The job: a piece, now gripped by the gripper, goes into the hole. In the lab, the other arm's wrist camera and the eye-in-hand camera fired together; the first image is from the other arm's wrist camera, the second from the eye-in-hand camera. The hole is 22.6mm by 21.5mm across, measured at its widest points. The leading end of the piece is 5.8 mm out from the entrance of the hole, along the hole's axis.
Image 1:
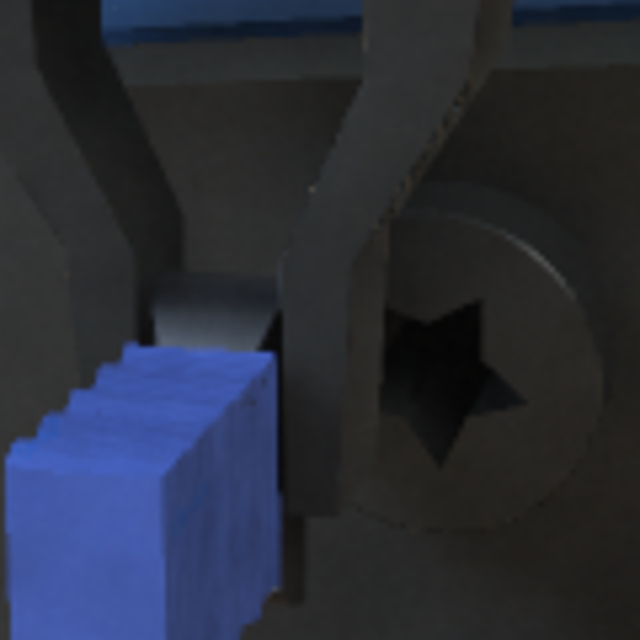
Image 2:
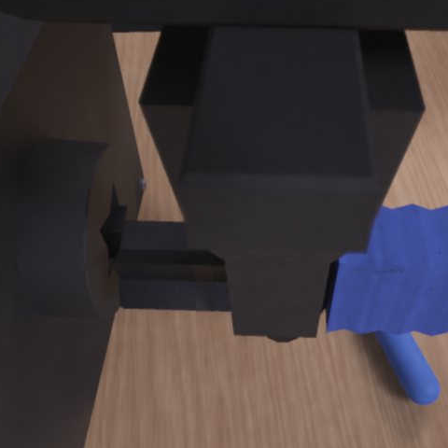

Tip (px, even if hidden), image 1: (311,347)
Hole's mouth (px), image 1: (431,375)
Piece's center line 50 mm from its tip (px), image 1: (181,491)
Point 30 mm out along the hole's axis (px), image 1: (373,472)
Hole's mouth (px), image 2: (115,232)
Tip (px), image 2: (125,264)
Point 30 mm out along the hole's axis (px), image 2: (244,240)
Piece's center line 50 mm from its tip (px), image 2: (364,271)
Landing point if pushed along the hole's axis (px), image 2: (97,263)
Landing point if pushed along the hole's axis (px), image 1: (323,330)
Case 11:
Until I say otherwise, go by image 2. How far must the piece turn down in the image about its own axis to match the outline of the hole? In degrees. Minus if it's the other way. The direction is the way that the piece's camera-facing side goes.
4.2
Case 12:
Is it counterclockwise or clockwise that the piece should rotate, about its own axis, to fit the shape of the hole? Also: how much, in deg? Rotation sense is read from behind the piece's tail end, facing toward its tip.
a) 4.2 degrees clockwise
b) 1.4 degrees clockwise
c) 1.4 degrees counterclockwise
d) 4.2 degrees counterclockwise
d
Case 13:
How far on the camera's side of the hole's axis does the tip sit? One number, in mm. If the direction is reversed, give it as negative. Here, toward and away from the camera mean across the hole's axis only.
12.0
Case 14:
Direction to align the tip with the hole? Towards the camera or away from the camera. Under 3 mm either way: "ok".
Away
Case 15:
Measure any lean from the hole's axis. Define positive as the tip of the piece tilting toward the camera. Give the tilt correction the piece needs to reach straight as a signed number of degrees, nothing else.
2.2
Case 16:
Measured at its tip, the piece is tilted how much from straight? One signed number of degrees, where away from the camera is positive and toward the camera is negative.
+2.2°
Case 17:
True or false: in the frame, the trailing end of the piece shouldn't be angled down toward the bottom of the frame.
False
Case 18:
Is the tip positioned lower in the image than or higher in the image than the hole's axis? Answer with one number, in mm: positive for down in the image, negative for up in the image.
7.1
